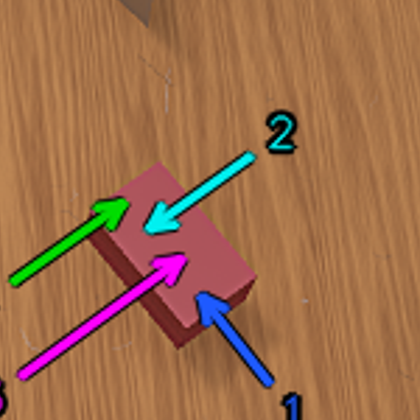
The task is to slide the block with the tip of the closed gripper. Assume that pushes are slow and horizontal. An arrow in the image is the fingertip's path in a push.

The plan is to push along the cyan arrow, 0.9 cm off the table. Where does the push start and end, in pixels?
From (249, 156) to (150, 228)

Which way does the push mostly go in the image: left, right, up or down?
left

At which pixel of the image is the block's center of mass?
(168, 256)

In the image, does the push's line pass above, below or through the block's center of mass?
Above it

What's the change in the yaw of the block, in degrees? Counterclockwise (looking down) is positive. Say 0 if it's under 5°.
29
